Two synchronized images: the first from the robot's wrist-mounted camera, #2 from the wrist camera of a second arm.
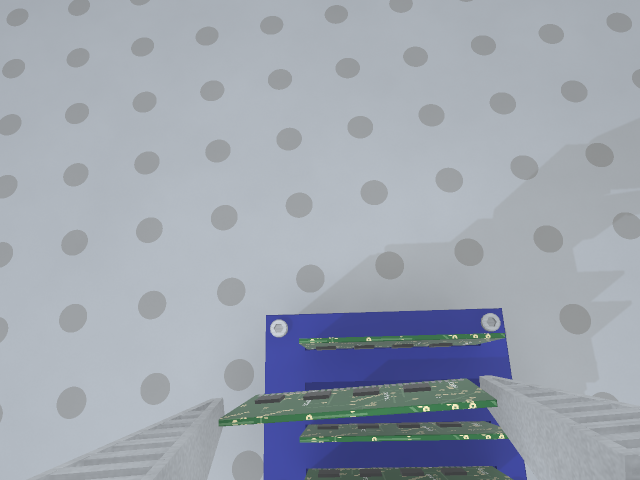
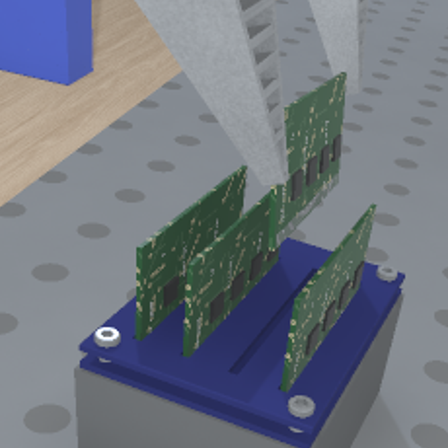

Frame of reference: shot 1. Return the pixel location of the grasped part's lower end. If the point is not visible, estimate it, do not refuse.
[358, 389]
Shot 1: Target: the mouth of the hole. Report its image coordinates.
[394, 384]
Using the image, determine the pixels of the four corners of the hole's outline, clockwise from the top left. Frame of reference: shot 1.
[305, 382], [485, 378], [486, 386], [305, 390]
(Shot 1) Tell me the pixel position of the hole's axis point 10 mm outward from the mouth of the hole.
[397, 385]
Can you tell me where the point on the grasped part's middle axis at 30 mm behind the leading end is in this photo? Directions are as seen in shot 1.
[353, 409]
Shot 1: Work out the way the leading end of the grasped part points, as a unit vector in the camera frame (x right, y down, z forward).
[0.13, 0.17, 0.98]
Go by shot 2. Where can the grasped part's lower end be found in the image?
[307, 213]
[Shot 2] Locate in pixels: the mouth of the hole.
[279, 315]
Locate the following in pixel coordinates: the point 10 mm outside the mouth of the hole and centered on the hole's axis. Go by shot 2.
[283, 287]
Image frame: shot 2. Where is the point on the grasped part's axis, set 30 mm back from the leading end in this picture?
[313, 107]
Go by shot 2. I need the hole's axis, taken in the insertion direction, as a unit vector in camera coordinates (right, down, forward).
[-0.14, 0.77, 0.62]
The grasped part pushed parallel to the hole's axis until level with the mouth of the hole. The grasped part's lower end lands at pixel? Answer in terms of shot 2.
[294, 294]
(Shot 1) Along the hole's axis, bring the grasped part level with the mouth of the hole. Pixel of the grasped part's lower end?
[356, 386]
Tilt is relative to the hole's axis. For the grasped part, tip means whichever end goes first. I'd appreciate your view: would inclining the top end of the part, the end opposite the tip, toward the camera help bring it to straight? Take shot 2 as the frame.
Yes
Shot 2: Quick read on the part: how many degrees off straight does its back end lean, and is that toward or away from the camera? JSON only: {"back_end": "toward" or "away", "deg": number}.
{"back_end": "away", "deg": 7}
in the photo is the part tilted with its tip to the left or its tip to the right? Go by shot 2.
right
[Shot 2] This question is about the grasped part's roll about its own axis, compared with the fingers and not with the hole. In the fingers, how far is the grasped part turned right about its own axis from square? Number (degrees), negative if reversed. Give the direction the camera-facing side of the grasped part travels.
1
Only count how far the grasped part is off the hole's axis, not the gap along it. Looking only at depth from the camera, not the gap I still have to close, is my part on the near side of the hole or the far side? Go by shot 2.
It's on the far side.
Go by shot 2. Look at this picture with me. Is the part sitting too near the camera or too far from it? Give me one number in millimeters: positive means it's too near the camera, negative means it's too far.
-14 mm
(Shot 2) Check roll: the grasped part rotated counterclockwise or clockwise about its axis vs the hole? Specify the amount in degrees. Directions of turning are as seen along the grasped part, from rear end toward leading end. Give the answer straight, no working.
Counterclockwise, 3 deg
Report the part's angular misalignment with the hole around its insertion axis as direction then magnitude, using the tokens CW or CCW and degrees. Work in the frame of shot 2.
CCW 3
